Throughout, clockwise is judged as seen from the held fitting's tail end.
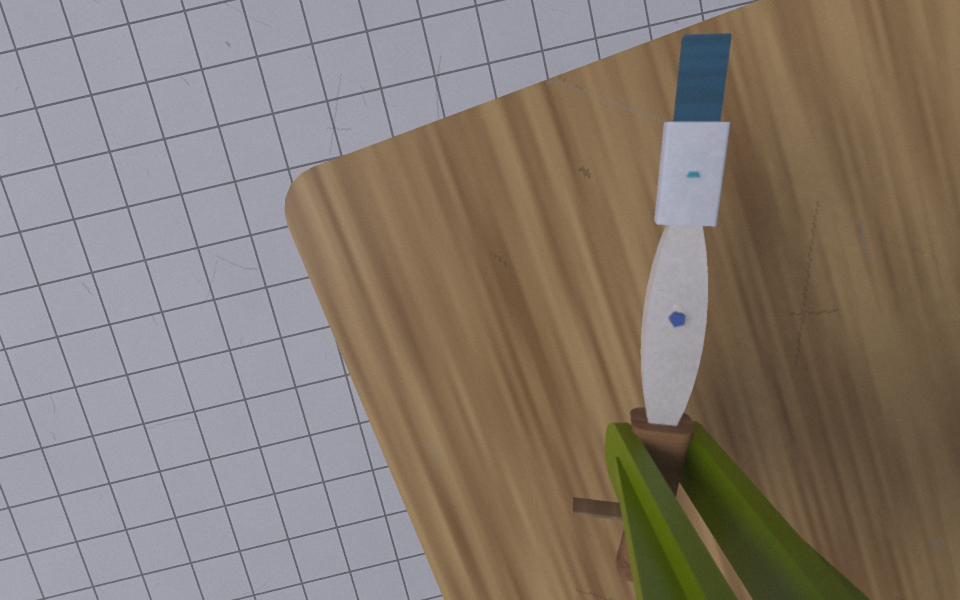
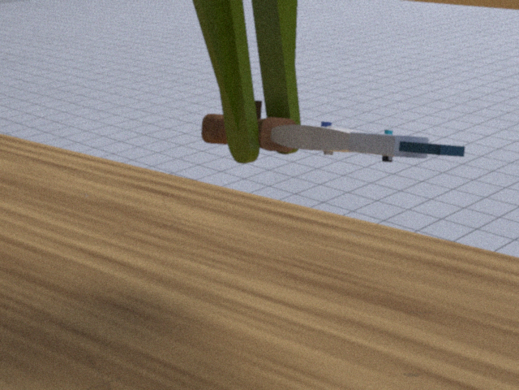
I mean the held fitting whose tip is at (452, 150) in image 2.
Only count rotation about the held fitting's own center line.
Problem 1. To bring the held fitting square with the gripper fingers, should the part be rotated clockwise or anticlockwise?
clockwise
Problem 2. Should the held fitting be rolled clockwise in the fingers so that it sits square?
yes
